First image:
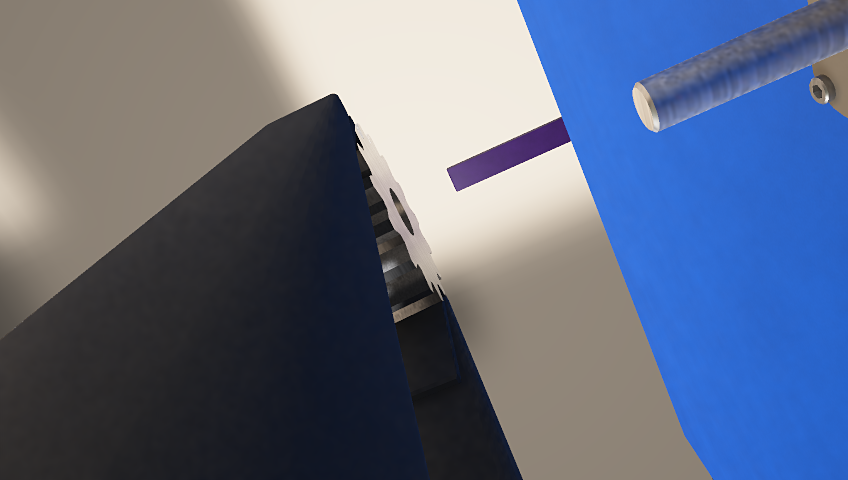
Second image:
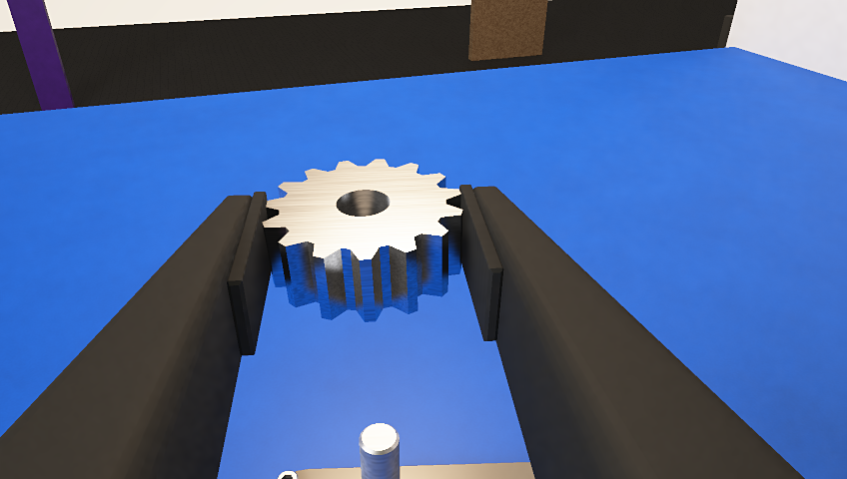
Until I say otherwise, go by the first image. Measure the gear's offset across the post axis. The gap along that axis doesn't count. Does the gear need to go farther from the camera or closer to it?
Closer to the camera, by 3 mm.

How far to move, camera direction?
3 mm toward the camera.

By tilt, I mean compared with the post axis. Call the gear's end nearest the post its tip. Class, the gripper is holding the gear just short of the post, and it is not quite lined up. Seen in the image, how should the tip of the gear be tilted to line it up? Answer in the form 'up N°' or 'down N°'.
down 3°

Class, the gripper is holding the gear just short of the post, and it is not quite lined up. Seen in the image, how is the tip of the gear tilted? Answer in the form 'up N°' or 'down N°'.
up 3°

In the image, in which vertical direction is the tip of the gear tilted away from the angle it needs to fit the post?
Up

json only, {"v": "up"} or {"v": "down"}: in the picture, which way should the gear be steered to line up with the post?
{"v": "down"}
